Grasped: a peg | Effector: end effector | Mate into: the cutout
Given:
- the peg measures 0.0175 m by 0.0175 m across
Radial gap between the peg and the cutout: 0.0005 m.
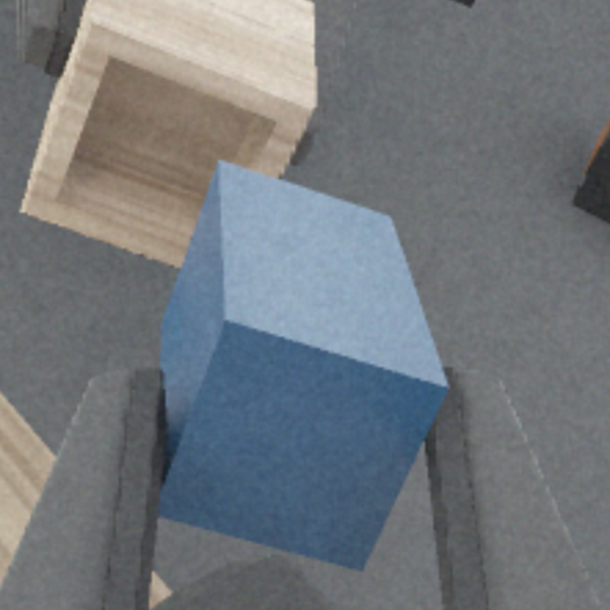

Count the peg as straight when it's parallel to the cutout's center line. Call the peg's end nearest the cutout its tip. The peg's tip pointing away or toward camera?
away
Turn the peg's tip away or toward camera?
toward
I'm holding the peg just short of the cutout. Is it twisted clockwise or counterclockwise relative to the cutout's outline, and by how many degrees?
Counterclockwise, 3 degrees.
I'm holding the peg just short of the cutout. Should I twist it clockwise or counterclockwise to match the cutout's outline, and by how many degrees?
Clockwise, 3 degrees.
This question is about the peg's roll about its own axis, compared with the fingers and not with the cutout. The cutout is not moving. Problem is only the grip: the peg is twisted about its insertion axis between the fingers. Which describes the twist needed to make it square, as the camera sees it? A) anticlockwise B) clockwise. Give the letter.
A
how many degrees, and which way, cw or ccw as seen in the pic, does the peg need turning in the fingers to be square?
20° ccw
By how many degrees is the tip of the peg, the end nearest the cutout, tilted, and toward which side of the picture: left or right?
2° to the left
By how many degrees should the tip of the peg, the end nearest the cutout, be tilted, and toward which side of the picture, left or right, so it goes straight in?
2° to the right
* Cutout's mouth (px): (163, 162)
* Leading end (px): (274, 269)
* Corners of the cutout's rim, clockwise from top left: (109, 55), (277, 121), (212, 258), (55, 201)
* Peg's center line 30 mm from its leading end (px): (293, 417)
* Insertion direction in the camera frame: [0.00, -0.65, 0.76]
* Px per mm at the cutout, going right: 9.4
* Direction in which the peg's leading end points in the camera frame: [-0.06, -0.50, 0.87]
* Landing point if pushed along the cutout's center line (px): (276, 177)
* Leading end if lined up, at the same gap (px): (151, 253)
